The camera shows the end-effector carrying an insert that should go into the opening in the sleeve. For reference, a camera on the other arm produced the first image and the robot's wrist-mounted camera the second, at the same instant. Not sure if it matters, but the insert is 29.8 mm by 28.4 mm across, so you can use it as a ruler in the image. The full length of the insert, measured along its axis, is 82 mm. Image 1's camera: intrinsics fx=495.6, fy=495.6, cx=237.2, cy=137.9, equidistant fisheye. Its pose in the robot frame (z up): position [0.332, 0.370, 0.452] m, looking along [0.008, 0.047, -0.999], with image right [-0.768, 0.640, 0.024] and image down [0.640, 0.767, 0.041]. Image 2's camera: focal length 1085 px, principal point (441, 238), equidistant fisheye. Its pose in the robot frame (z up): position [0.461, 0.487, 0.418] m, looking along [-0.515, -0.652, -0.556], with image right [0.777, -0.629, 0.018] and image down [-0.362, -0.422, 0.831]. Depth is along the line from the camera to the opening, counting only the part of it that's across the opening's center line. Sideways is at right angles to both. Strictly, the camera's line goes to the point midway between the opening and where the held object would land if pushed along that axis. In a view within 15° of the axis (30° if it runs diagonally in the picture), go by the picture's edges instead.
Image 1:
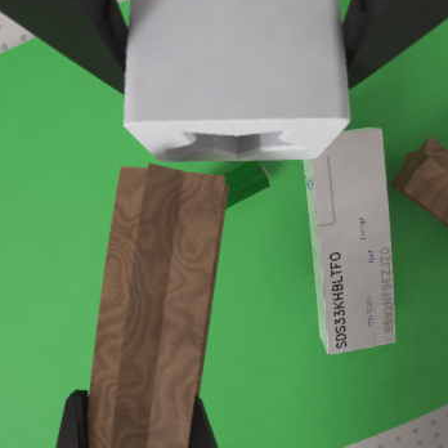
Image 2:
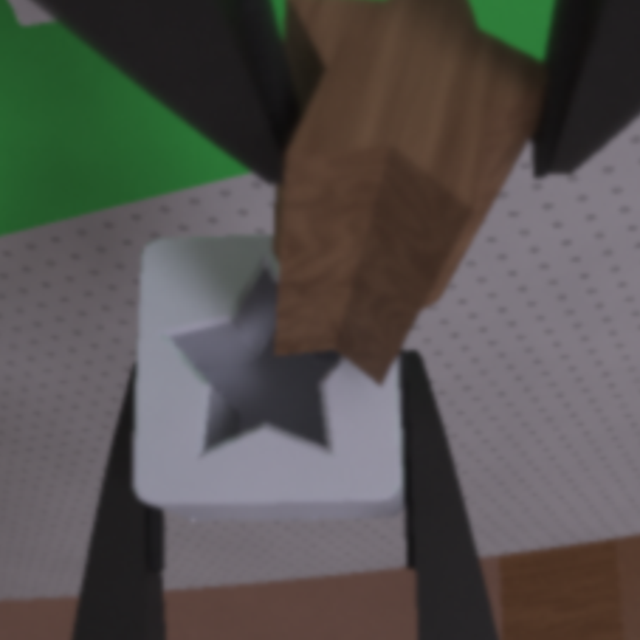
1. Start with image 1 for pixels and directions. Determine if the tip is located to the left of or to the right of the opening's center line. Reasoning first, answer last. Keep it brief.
Tip at (178, 174), opening at (237, 145)
Gap along the axis ≈ 5.5 mm
Pushed straight in, it lands at (178, 153)
Its miss has a component of 58.8 px left
Scale that way ≈ 4.02 px/mm
Offset = 58.8 / 4.02 = 14.6 mm
Answer: left
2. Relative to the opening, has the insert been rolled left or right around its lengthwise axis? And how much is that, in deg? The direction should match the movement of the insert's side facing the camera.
right, 17°
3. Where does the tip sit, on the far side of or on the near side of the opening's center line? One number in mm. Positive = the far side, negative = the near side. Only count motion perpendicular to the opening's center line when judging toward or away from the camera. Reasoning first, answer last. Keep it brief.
Image 1: tip at (178, 174), opening at (237, 145)
Image 2: tip at (348, 301), opening at (263, 364)
Let g be the gap along the axis, d the offset away from image 1's camera, and s the offset to the right in image 1
s ≈ -14.6 mm
In image 1 it looks 7.1 mm out along the axis: 0.98 g + 0.19 d + 0.01 s = 7.1
In image 2 it looks 0.7 mm out along the axis: 0.27 g + 0.77 d + 0.58 s = 0.7
Solving: g = 5.5 mm, d = 10.0 mm
Answer: 10.0
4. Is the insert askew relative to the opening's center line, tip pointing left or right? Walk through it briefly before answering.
Tip at (178, 174)
50 mm back along its center line: (151, 364)
If it were straight, that would be at (182, 367)
The difference has a component of 30.4 px left
At about 3.9 px/mm, that's 30.4 / 3.9 = 7.8 mm
Its back end leans asin(7.8 / 50) = 9° that way, so its tip points right
Answer: right
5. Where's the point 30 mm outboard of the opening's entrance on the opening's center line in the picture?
(240, 271)
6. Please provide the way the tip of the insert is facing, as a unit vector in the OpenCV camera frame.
[0.14, -0.97, 0.20]
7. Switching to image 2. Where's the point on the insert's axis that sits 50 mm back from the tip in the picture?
(379, 189)
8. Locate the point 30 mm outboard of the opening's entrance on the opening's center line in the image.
(232, 317)
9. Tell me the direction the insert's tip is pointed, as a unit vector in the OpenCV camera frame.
[-0.16, 0.34, 0.93]
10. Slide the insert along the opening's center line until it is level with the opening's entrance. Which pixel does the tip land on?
(350, 310)
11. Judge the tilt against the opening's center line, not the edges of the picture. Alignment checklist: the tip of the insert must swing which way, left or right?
right
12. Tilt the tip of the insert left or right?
Right
